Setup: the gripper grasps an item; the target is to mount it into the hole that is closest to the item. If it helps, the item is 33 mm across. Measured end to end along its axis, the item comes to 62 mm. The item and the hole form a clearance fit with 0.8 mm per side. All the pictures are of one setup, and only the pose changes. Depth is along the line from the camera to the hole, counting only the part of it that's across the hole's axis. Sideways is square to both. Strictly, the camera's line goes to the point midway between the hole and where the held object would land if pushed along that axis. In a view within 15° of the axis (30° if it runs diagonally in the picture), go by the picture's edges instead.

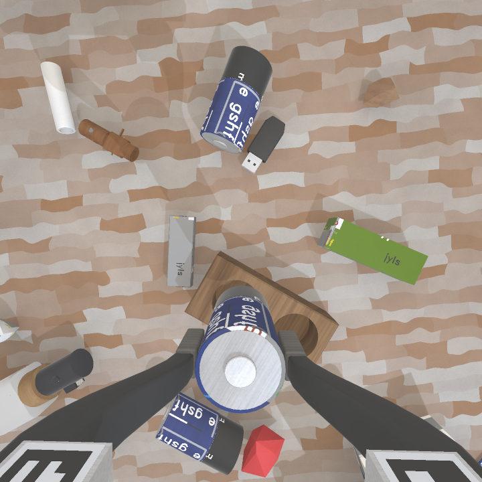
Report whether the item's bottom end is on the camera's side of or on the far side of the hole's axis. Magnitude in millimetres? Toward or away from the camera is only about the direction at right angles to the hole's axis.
Camera's side, 3.8 mm
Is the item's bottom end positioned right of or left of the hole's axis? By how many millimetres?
Right, 4.1 mm
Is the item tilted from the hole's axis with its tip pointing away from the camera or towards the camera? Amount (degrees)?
0°
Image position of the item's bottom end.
(241, 311)
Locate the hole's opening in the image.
(235, 303)

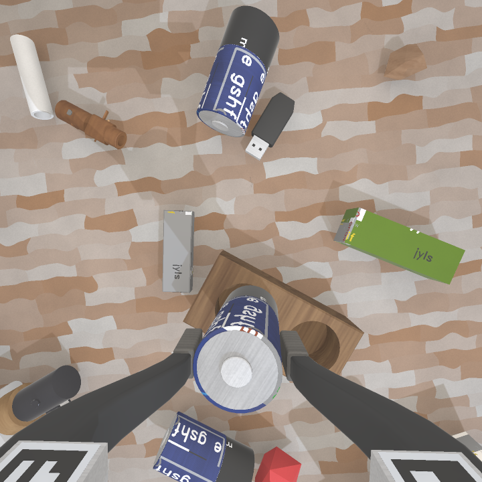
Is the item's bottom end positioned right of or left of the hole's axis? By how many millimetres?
Right, 4.6 mm
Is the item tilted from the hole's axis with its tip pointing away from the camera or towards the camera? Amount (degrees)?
0°
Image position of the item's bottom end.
(250, 311)
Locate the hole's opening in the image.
(242, 311)

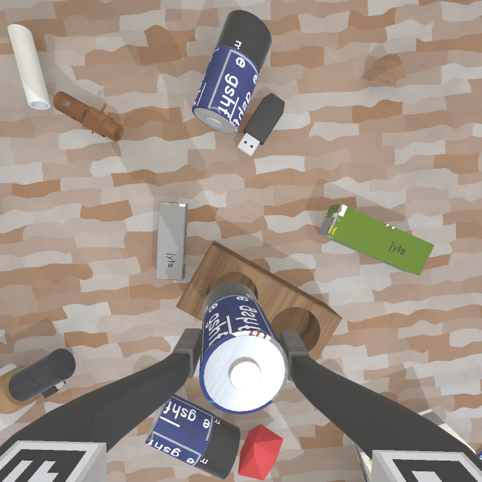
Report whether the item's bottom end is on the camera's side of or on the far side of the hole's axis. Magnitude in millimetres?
Far side, 2.3 mm
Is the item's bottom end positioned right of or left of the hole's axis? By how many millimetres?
Left, 0.8 mm
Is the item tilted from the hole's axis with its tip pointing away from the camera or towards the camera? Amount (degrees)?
Towards, 3°
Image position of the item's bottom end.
(230, 307)
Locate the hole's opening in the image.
(232, 297)

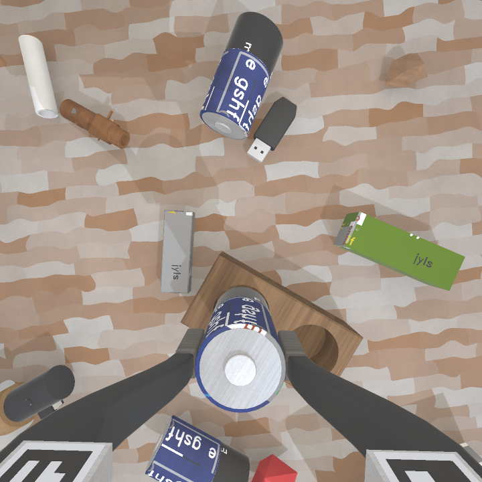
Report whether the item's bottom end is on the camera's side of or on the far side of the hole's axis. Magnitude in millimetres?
Far side, 0.4 mm
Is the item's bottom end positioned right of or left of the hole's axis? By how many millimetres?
Right, 0.3 mm
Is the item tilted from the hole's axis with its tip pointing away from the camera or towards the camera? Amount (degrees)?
0°
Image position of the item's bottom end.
(241, 313)
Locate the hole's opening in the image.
(241, 312)

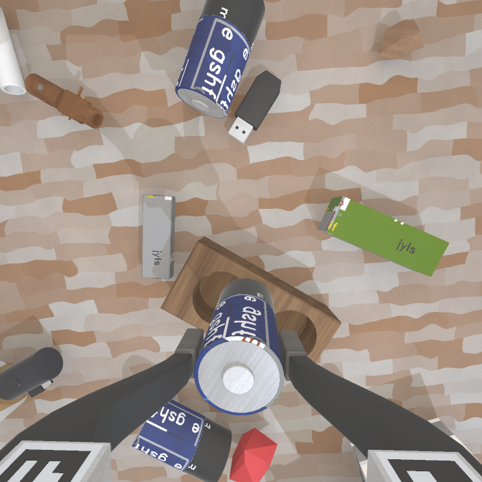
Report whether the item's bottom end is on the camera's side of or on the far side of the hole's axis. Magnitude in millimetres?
Far side, 0.7 mm
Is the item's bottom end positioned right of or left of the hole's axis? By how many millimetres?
Right, 15.7 mm
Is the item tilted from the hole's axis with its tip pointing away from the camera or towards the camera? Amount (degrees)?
Towards, 4°
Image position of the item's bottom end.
(245, 303)
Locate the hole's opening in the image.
(220, 299)

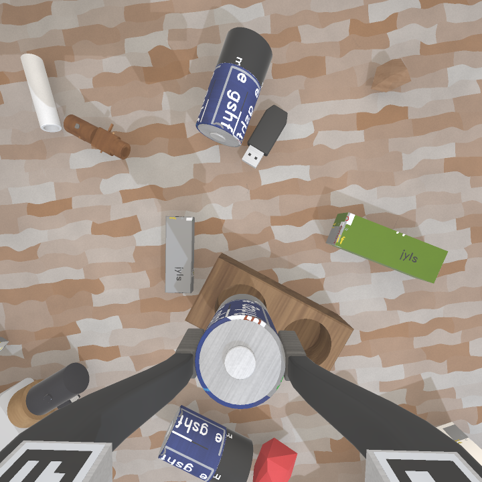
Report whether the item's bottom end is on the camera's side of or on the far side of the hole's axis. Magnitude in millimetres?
Far side, 2.3 mm
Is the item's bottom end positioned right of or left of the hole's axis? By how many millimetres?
Right, 1.3 mm
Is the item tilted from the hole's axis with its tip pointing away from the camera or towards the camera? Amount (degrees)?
Away, 8°
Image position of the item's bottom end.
(242, 321)
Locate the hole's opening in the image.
(240, 310)

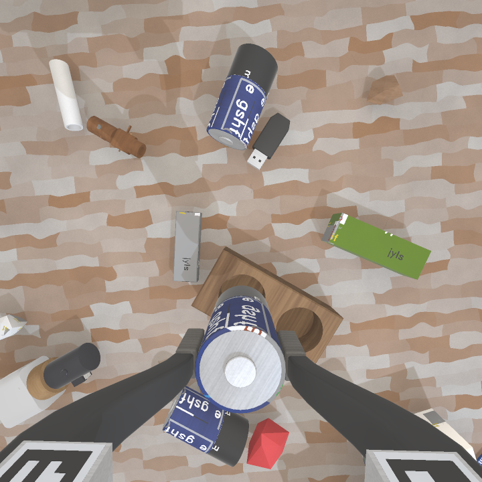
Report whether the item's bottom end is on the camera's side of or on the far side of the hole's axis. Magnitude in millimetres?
0.0 mm
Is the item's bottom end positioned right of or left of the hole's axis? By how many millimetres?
0.0 mm
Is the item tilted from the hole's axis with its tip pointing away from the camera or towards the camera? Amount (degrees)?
0°
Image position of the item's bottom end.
(241, 311)
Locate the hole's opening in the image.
(241, 297)

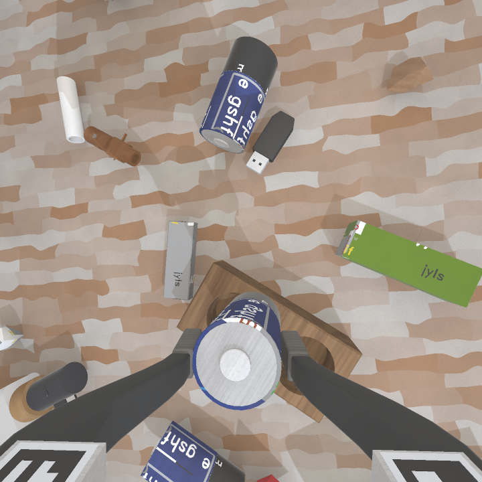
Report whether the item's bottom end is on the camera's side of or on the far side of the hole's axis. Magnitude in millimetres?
Camera's side, 6.9 mm
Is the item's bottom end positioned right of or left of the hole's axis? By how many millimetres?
Right, 9.9 mm
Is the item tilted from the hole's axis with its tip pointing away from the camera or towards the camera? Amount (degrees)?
Away, 1°
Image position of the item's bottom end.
(252, 318)
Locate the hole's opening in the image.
(233, 320)
